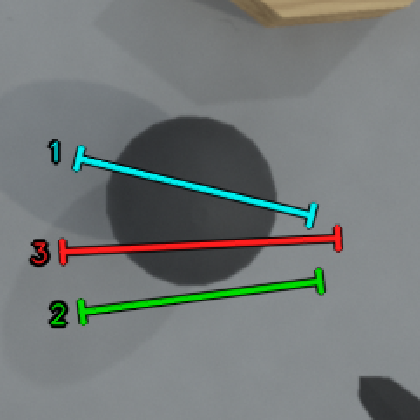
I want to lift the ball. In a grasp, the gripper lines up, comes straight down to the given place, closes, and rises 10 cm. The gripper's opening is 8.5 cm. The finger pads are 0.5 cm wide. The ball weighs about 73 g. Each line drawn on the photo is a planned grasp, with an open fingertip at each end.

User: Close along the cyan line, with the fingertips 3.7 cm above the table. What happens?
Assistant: It's held firmly, and lifts cleanly.
